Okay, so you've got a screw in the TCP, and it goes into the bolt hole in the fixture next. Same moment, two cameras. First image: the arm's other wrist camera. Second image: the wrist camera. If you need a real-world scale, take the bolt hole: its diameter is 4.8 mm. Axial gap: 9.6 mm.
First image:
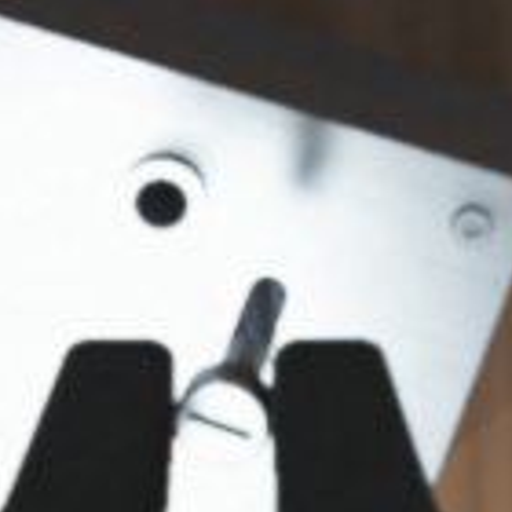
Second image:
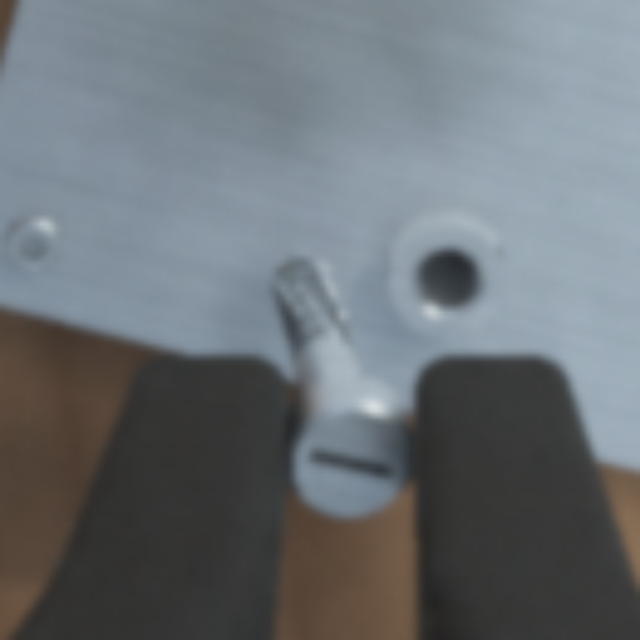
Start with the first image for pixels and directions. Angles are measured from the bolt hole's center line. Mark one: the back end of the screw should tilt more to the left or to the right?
right

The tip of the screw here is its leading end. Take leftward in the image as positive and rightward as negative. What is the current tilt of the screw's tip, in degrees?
-6°

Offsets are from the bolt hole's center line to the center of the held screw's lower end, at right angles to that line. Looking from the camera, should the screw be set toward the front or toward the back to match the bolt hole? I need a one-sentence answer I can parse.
It should be set toward the front.

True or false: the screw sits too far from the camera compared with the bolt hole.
True

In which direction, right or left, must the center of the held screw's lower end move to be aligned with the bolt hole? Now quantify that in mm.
Left, 11 mm

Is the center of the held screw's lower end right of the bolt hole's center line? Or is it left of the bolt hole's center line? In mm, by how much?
Right, 11 mm
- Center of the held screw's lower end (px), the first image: (268, 293)
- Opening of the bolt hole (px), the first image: (161, 204)
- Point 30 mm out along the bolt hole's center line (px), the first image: (125, 341)
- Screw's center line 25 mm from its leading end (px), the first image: (222, 421)
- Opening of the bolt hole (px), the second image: (448, 282)
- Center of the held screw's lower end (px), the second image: (301, 279)
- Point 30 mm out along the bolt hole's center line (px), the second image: (482, 486)
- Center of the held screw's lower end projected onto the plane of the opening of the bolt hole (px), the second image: (299, 223)
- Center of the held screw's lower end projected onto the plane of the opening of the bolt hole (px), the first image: (272, 252)
